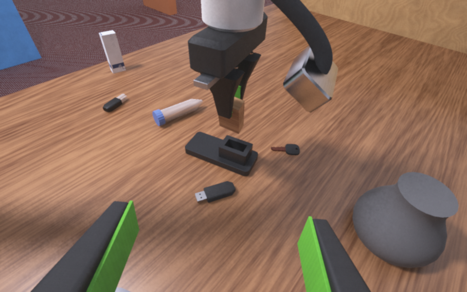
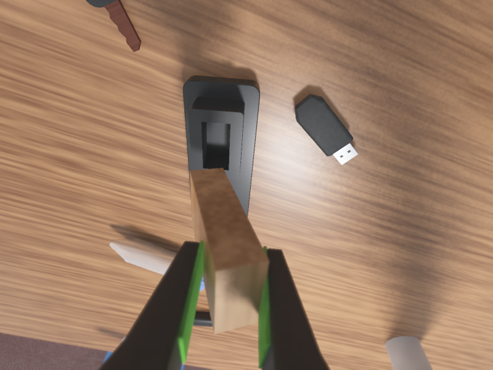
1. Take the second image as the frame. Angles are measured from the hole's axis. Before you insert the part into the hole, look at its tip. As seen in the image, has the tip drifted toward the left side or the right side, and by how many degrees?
The left side, 17 degrees

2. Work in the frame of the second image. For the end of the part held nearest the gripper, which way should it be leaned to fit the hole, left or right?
left

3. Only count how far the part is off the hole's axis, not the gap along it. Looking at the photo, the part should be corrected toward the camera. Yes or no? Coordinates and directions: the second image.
Yes

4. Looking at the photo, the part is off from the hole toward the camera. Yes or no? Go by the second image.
No

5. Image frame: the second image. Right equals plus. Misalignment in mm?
1.7 mm

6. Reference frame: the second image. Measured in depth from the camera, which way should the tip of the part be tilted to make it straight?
Toward the camera
